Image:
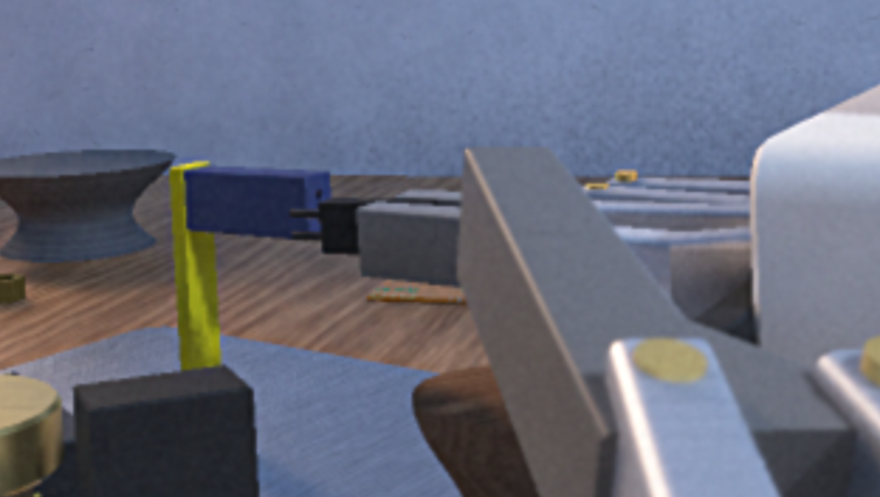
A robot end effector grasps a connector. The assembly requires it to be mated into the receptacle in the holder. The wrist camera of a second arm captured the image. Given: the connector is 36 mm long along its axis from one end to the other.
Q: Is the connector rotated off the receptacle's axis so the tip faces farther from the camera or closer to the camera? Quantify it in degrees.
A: farther, 1 degree
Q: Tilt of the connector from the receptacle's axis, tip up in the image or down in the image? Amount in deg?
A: down, 2 degrees
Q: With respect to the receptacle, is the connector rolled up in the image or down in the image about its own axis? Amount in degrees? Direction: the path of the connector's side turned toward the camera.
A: Unclear from this view: probably between 28 degrees up and 10 degrees down. I'd look again from closer, or from another side.
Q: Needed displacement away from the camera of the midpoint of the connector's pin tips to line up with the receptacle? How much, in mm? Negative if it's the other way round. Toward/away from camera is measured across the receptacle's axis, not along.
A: +14
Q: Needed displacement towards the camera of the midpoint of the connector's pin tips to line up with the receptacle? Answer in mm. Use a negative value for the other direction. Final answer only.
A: -14
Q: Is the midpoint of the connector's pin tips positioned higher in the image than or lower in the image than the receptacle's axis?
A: lower
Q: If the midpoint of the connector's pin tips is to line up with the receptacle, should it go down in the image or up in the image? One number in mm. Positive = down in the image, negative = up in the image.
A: -5
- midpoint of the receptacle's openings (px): [320, 206]
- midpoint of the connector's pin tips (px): [292, 224]
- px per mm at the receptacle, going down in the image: 4.3
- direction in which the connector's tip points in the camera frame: [-0.78, 0.05, 0.63]
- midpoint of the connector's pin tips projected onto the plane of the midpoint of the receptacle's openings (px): [284, 223]
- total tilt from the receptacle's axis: 2 degrees
